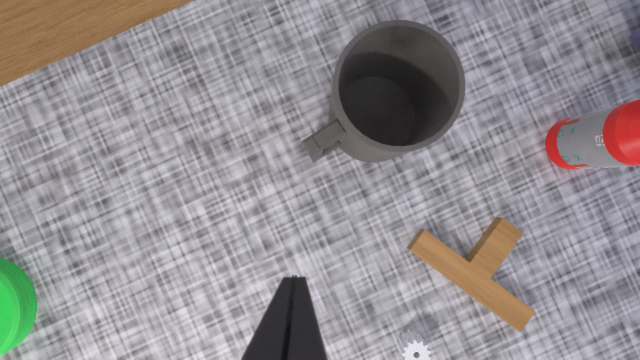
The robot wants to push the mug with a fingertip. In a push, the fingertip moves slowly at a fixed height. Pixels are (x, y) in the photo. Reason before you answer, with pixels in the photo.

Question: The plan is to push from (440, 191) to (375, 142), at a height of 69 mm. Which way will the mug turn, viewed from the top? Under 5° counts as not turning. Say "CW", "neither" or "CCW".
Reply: Center of mass: (375, 111)
Looking along the push, its line passes 25 mm left of the center of mass.
Pushing on the left turns it clockwise.
Answer: CW
